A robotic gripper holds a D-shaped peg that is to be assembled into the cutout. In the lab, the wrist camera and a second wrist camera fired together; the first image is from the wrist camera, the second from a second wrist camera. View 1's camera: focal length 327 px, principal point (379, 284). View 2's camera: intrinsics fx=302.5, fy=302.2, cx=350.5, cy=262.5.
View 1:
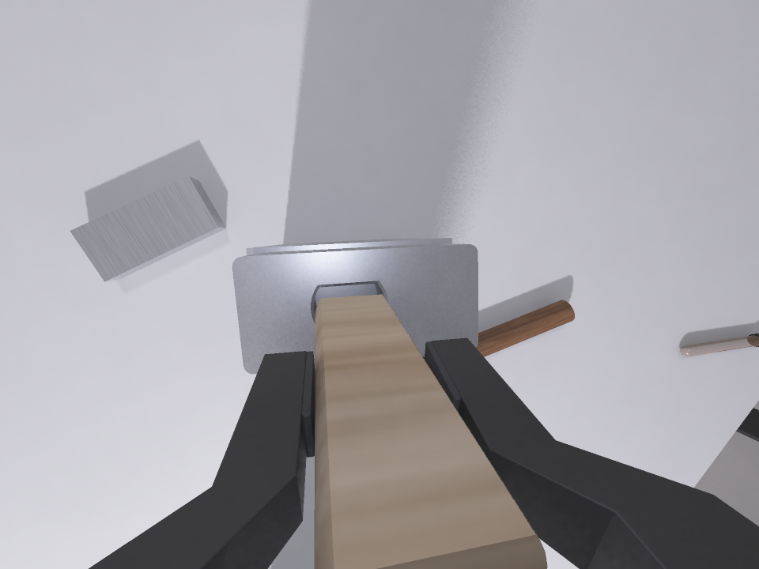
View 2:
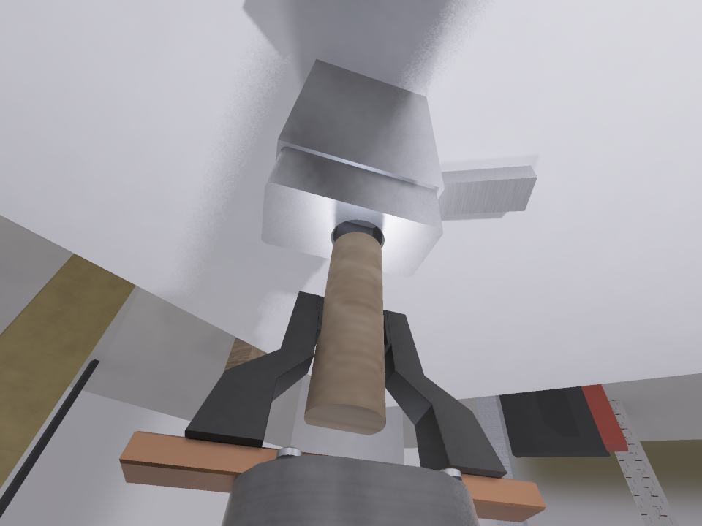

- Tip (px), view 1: (352, 316)
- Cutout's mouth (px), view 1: (350, 306)
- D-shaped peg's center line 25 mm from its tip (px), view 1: (363, 354)
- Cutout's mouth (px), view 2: (357, 239)
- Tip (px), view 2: (356, 252)
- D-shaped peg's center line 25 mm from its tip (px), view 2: (354, 291)
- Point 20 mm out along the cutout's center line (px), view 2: (354, 271)
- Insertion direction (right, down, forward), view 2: [0.08, -0.76, 0.64]
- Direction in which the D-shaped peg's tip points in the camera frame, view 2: [0.06, -0.66, 0.75]
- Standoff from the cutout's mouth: 9.0 mm
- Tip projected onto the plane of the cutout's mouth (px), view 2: (358, 238)
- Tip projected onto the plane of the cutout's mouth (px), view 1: (350, 310)
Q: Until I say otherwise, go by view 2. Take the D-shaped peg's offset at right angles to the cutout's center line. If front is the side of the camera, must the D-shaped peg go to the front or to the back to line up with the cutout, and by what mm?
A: To the back, 1.2 mm.
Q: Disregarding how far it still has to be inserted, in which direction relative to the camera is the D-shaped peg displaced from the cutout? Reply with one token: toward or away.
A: toward
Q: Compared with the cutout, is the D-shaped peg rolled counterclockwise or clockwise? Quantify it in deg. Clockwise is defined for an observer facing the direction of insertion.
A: Clockwise, 0.9°
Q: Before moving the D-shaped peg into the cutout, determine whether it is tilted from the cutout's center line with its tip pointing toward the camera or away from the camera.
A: Away
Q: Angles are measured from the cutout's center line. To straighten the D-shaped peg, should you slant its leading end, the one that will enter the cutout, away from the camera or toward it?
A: toward
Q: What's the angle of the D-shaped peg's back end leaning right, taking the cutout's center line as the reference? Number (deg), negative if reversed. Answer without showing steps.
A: 0.8
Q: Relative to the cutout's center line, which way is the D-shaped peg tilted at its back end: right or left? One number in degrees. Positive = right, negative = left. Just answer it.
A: 0.8
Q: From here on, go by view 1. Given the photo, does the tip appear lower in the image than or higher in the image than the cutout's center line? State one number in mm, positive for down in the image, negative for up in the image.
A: 1.2
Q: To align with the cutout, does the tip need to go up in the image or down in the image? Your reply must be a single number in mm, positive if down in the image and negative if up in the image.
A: -1.2
